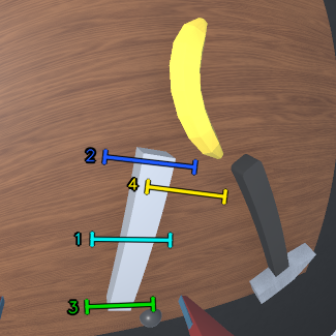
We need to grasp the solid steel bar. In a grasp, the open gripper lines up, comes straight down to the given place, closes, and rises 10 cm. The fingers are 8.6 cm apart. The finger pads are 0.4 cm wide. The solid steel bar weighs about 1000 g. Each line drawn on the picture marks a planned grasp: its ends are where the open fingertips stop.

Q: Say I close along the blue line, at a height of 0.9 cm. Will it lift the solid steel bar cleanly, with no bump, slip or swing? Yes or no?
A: No
